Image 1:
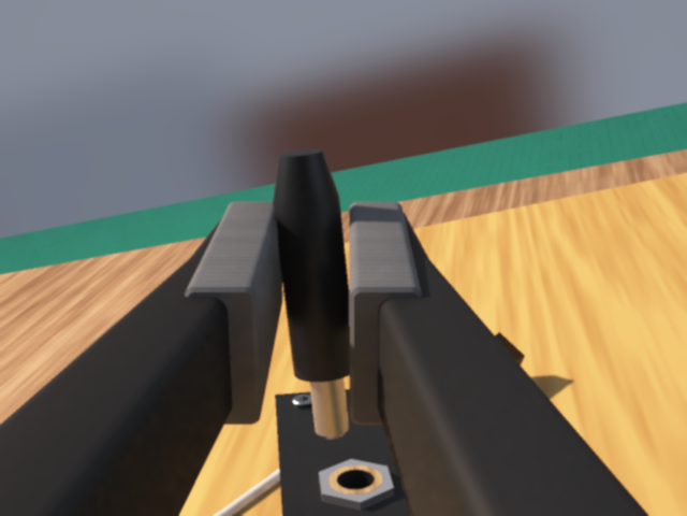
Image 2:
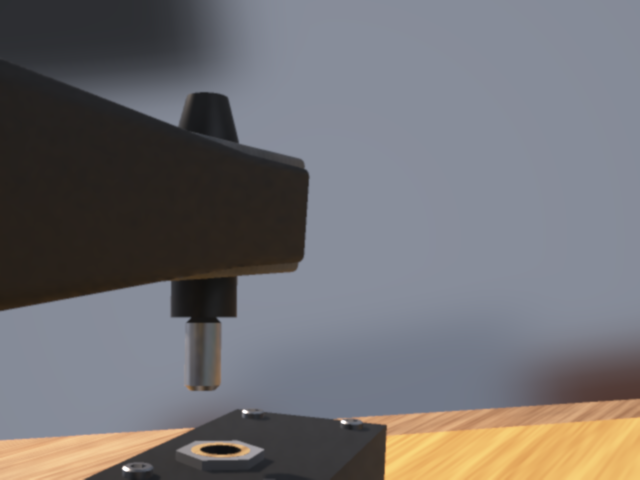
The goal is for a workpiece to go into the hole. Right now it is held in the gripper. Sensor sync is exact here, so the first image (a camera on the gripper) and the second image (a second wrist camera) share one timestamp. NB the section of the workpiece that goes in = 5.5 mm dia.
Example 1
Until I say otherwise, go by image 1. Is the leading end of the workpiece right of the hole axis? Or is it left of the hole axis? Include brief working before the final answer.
Tip at (332, 433), hole at (355, 479)
Gap along the axis ≈ 8.7 mm
Pushed straight in, it lands at (334, 481)
Its miss has a component of 21.0 px left
Scale that way ≈ 6.07 px/mm
Offset = 21.0 / 6.07 = 3.5 mm
So: Left
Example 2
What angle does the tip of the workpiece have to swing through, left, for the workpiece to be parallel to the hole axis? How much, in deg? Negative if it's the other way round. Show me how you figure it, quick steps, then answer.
Tip at (332, 433)
30 mm back along its center line: (312, 253)
If it were straight, that would be at (325, 255)
The difference has a component of 13.6 px left
At about 6.57 px/mm, that's 13.6 / 6.57 = 2.1 mm
Its tail end leans asin(2.1 / 30) = 4° that way, so its tip points right
So: 4
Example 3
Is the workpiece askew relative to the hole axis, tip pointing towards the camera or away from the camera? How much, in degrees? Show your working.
Tip at (332, 433)
30 mm back along its center line: (312, 253)
If it were straight, that would be at (325, 255)
The difference has a component of 3.4 px away from the camera
At about 1.9 px/mm, that's 3.4 / 1.9 = 1.8 mm
Its tail end leans asin(1.8 / 30) = 3° that way, so its tip points towards the camera
So: 3° towards
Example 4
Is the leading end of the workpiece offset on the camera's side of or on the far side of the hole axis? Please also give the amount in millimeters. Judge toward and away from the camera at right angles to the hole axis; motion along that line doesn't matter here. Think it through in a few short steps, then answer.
Image 1: tip at (332, 433), hole at (355, 479)
Image 2: tip at (202, 390), hole at (220, 449)
Let g be the gap along the axis, d the offset away from image 1's camera, and s the offset to the right in image 1
s ≈ -3.5 mm
In image 1 it looks 7.3 mm out along the axis: 0.85 g + 0.52 d + 0.01 s = 7.3
In image 2 it looks -3.2 mm across the axis (right is positive): 0.46 d + 0.89 s = -3.2
Solving: g = 8.7 mm, d = -0.2 mm
So: 0.2 mm to the camera's side
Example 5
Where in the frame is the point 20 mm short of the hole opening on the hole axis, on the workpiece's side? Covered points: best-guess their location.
(352, 368)
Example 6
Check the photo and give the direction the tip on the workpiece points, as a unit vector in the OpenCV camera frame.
[0.10, 0.97, 0.24]
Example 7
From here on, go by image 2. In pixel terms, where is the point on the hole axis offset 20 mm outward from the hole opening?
(227, 317)
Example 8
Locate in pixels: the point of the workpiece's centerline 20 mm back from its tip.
(204, 259)
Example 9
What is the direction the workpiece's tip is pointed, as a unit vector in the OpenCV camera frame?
[0.00, 1.00, -0.09]
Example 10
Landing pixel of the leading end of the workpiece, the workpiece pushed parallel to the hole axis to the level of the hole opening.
(199, 447)
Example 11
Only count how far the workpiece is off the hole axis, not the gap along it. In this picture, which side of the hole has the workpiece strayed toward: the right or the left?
It has strayed toward the left.
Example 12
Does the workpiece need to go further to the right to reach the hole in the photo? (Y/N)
Y
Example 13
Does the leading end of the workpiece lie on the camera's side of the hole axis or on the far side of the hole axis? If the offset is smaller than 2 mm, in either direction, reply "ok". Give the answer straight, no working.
ok
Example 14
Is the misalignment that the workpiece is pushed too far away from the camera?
Yes
